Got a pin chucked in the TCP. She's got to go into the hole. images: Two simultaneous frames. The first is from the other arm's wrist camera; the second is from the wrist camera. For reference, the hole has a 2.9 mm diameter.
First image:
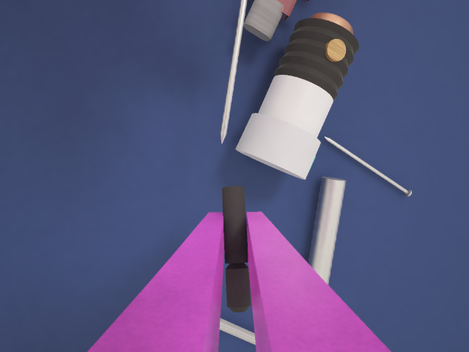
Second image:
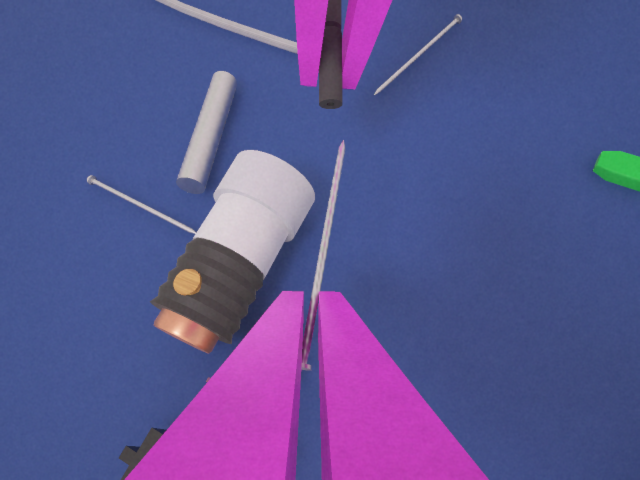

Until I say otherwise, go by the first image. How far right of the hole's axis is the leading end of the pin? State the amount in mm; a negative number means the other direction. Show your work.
Leading end at [221, 143], hole at [233, 188]
Gap along the axis ≈ 15.3 mm
Pushed straight in, it lands at [223, 184]
Its miss has a component of 9.2 px left
Scale that way ≈ 2.77 px/mm
Offset = 9.2 / 2.77 = 3.3 mm
Answer: -3.3
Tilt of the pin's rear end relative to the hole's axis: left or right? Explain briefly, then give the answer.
Leading end at [221, 143]
30 mm back along its center line: [234, 59]
If it were straight, that would be at [218, 69]
The difference has a component of 16.5 px right
At about 2.71 px/mm, that's 16.5 / 2.71 = 6.1 mm
Its rear end leans asin(6.1 / 30) = 12° that way, so its leading end points left
Answer: right
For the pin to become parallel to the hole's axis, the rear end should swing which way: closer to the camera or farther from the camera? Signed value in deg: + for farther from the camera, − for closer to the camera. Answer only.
18
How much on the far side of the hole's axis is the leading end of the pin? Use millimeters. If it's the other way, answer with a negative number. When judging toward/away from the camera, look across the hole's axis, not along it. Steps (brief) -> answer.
The first image: leading end at [221, 143], hole at [233, 188]
The second image: leading end at [343, 140], hole at [330, 104]
Let g be the gap along the axis, d the offset away from the first image's camera, and s the offset to the right in the first image
s ≈ -3.3 mm
In the first image it looks 16.3 mm out along the axis: 0.98 g - 0.19 d = 16.3
In the second image it looks 11.5 mm out along the axis: 0.91 g + 0.4 d - 0.05 s = 11.5
Solving: g = 15.4 mm, d = -6.6 mm
Answer: -6.6
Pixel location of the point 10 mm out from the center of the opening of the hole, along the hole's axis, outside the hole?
[231, 162]
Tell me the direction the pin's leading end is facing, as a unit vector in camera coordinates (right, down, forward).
[-0.16, 0.98, 0.07]
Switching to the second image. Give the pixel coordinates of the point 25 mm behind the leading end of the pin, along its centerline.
[331, 204]
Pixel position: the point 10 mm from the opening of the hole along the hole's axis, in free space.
[331, 131]
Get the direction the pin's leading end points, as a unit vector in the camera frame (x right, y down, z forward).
[0.17, -0.90, 0.41]
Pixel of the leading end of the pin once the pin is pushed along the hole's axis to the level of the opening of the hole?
[343, 96]
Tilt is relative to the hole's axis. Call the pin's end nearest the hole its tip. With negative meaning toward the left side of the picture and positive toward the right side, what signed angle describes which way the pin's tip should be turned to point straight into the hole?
-9°
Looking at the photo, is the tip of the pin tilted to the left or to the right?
To the right.
